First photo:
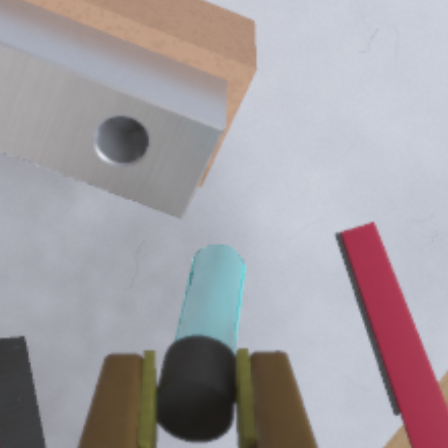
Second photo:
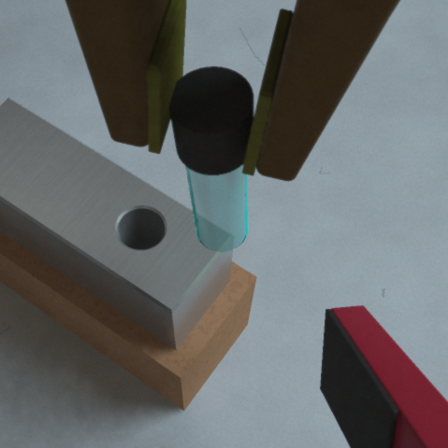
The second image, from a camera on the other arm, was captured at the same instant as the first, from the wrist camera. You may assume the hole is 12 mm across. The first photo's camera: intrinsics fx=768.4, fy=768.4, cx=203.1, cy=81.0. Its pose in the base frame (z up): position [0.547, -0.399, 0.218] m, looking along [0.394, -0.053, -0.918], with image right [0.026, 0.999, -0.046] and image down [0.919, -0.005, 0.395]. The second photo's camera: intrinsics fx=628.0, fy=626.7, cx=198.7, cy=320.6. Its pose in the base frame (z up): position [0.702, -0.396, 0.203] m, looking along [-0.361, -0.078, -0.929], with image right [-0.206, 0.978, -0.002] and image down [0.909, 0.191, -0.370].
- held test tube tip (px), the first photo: [219, 263]
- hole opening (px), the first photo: [121, 141]
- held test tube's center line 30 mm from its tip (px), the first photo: [199, 377]
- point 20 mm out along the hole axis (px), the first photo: [107, 187]
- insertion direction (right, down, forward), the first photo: [0.05, -0.39, 0.92]
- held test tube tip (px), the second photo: [222, 231]
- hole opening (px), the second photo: [141, 227]
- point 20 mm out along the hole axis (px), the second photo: [132, 181]
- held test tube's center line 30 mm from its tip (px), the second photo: [213, 131]
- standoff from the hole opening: 27.7 mm
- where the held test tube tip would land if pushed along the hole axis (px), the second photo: [218, 288]
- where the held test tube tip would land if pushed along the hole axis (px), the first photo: [222, 189]
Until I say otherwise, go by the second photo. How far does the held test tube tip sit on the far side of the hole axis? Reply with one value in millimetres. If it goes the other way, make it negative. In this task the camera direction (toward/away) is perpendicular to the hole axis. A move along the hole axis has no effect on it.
-18.3
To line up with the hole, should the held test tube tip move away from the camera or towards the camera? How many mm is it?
away, 18.3 mm
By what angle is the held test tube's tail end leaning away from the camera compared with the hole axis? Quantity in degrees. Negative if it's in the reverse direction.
1
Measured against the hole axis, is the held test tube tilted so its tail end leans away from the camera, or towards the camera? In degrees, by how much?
away, 1 degree
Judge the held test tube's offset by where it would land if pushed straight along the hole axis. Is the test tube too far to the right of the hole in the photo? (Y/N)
Y
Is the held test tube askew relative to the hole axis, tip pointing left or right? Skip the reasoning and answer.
right
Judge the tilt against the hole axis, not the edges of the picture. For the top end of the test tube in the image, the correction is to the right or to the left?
right
